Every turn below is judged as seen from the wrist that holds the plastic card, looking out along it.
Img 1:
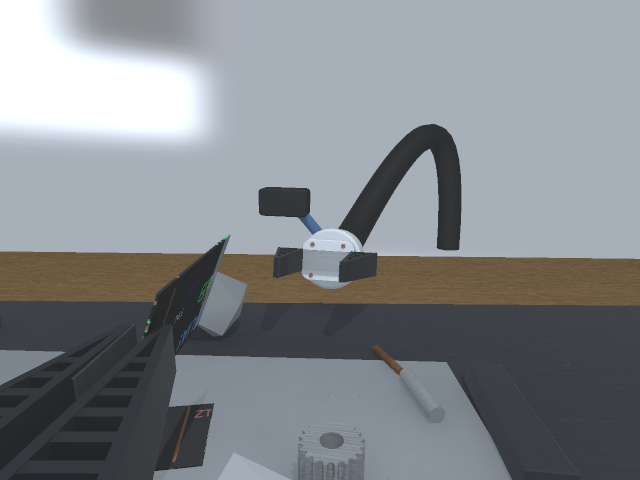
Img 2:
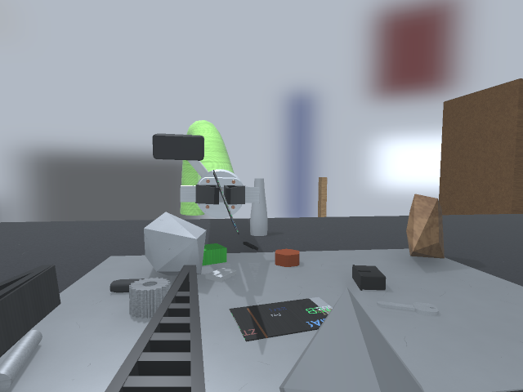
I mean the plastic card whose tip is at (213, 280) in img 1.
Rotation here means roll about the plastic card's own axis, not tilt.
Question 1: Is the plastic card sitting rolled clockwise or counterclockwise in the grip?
Clockwise
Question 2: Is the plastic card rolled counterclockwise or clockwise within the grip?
Clockwise
